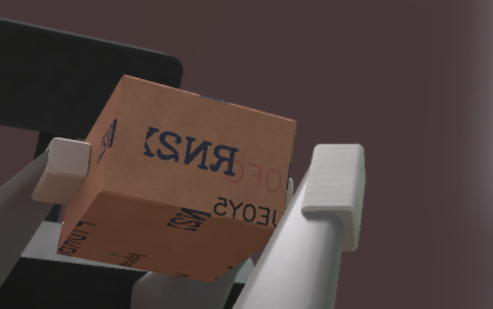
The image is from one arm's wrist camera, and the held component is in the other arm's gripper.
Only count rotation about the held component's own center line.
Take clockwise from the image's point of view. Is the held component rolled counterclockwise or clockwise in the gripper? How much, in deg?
Clockwise, 4°

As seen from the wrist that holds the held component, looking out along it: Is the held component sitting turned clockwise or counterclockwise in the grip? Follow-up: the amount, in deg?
Counterclockwise, 4°

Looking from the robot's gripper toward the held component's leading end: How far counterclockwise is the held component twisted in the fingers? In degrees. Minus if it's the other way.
4

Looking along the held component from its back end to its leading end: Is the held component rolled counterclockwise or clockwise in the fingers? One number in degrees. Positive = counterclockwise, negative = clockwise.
4
